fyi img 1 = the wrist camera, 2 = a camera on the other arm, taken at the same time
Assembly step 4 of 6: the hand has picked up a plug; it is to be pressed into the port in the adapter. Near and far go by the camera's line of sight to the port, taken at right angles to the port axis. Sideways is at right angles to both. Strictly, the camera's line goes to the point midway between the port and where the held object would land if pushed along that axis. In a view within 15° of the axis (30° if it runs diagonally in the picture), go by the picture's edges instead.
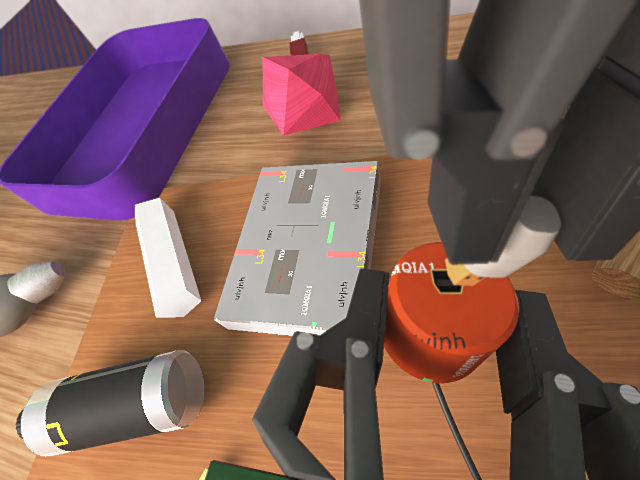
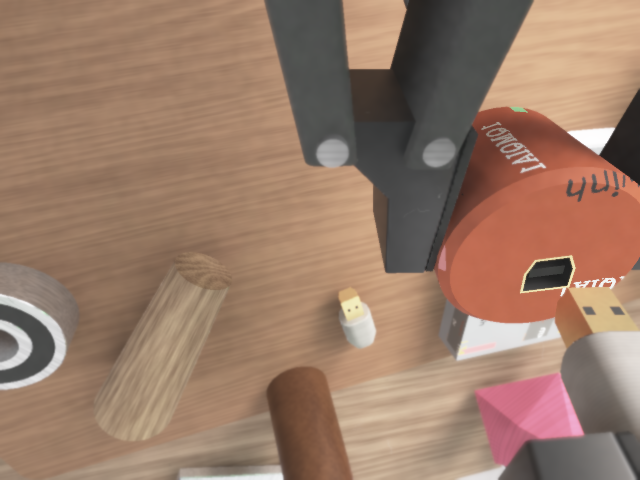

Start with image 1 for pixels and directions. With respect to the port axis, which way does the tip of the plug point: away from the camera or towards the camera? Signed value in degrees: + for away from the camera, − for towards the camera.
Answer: 0
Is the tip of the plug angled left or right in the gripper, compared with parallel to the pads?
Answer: Left
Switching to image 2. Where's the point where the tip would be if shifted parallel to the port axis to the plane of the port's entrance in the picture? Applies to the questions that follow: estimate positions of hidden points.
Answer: [551, 261]
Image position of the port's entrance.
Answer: [548, 274]
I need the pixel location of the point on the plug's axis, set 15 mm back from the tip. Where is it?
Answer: [628, 380]
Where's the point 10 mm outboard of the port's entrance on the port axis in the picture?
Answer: [577, 314]
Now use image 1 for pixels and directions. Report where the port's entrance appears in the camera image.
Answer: [447, 281]
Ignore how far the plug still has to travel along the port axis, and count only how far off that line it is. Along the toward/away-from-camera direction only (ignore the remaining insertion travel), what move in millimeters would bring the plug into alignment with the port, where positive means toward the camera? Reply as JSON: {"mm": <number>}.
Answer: {"mm": -2.7}
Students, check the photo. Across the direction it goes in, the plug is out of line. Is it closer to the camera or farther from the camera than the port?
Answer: Closer
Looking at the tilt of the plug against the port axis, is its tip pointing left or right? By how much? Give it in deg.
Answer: Left, 13 deg
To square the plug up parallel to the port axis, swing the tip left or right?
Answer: Right
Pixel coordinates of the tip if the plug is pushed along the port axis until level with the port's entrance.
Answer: [450, 291]
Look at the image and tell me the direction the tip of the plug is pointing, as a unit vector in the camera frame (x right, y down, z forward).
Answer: [-0.17, 0.46, 0.87]
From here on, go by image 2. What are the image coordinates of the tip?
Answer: [583, 303]
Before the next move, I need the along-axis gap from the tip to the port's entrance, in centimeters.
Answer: 1.05 cm
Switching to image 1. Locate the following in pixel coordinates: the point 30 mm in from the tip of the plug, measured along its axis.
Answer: [532, 217]
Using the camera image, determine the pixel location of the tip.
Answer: [460, 273]
